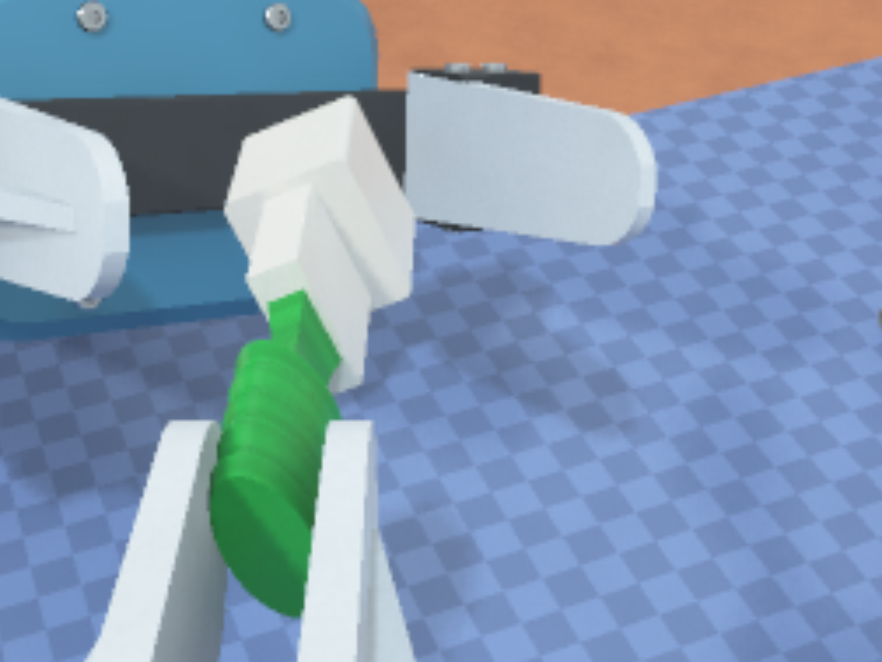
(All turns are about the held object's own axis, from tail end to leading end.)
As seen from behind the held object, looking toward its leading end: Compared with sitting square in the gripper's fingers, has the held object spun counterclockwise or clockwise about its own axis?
counterclockwise
